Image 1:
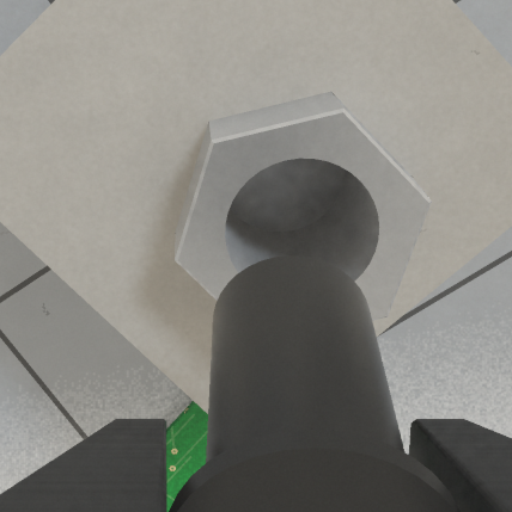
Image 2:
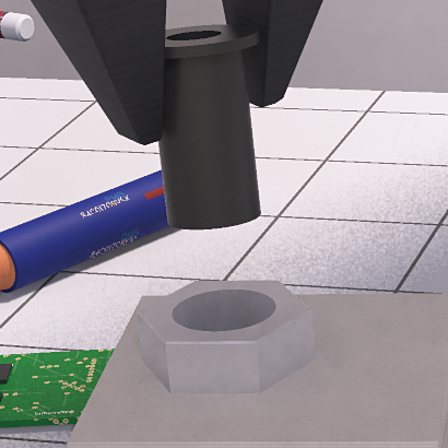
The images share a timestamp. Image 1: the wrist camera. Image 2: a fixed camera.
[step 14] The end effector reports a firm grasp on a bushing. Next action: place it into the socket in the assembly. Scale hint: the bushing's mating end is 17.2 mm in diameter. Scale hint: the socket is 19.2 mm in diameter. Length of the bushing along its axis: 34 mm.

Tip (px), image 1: [291, 324]
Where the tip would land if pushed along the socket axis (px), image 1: [276, 267]
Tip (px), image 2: [214, 217]

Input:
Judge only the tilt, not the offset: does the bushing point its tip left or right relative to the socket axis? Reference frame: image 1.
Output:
Right

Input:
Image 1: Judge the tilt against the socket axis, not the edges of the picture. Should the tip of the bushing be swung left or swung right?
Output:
It should be swung left.

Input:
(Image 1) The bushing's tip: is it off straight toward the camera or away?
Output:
Toward, by 5°.

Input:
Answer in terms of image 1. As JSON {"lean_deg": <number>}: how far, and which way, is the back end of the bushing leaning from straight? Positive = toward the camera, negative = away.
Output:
{"lean_deg": -5}
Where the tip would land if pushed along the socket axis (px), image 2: [221, 298]

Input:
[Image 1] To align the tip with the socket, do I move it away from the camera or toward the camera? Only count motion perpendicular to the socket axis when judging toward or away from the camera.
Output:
Toward
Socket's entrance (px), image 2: [223, 309]
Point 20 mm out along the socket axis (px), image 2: [214, 208]
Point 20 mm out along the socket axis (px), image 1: [326, 299]
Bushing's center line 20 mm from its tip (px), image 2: [202, 110]
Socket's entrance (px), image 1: [302, 232]
